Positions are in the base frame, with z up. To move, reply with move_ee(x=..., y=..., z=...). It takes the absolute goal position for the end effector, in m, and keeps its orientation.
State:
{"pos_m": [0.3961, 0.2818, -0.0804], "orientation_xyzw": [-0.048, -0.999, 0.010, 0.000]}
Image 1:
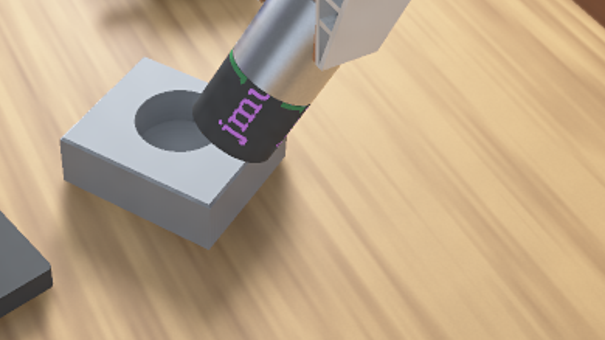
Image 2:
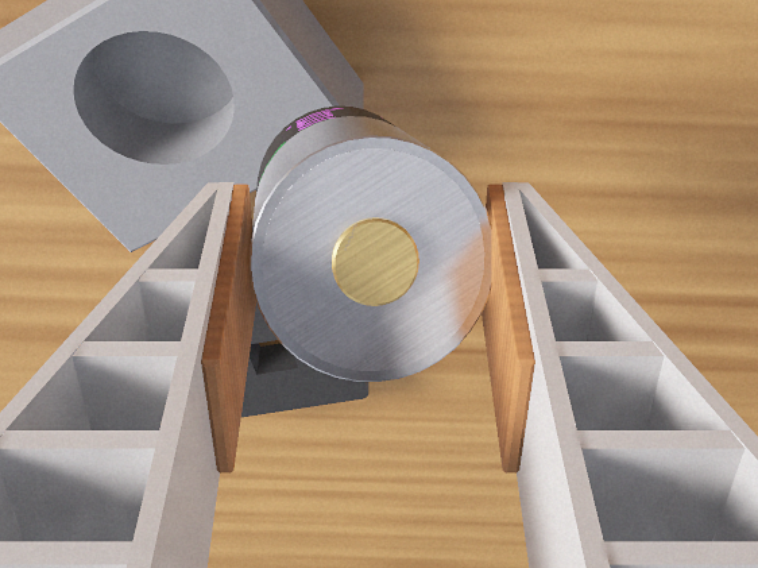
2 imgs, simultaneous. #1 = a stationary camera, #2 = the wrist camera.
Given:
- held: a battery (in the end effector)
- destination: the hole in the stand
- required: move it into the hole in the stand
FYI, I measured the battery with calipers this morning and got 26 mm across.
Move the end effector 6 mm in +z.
move_ee(x=0.3961, y=0.2818, z=-0.0744)
